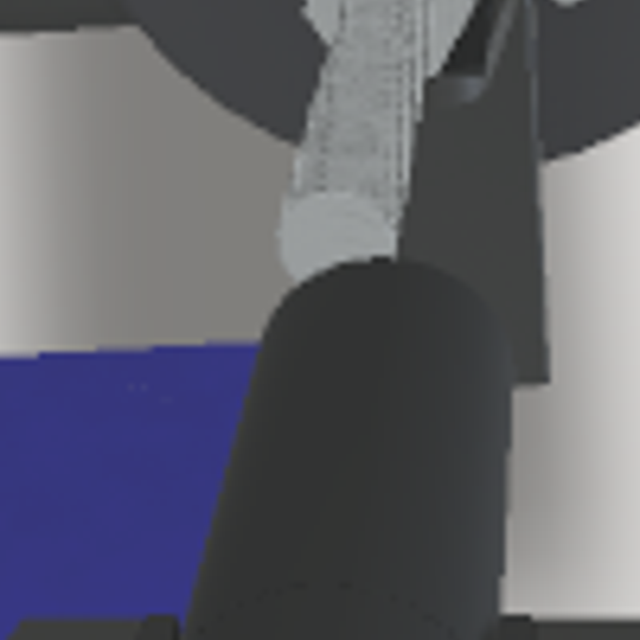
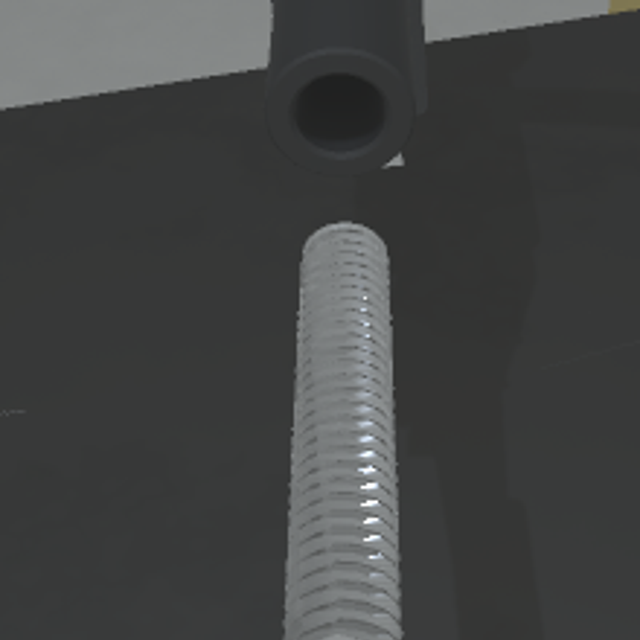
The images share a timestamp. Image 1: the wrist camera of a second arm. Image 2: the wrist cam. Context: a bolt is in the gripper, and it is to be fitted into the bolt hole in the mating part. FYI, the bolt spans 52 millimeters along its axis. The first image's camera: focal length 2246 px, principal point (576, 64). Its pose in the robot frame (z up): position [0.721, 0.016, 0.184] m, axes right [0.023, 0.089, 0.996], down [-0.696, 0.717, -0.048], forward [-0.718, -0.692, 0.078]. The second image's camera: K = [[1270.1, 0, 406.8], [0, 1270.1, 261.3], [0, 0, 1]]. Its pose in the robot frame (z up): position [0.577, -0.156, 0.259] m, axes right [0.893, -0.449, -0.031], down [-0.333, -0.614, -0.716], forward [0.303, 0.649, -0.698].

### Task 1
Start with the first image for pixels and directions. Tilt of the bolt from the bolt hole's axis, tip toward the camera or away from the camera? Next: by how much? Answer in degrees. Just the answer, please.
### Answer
0°
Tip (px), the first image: (335, 246)
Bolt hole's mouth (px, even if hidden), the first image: (386, 369)
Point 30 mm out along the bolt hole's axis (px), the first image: (419, 161)
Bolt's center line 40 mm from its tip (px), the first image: (384, 30)
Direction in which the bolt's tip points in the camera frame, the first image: [0.00, 0.37, -0.93]
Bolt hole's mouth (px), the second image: (340, 116)
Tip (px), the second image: (344, 254)
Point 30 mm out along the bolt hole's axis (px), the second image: (338, 319)
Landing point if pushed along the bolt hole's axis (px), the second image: (345, 155)
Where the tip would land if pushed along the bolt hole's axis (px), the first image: (308, 367)
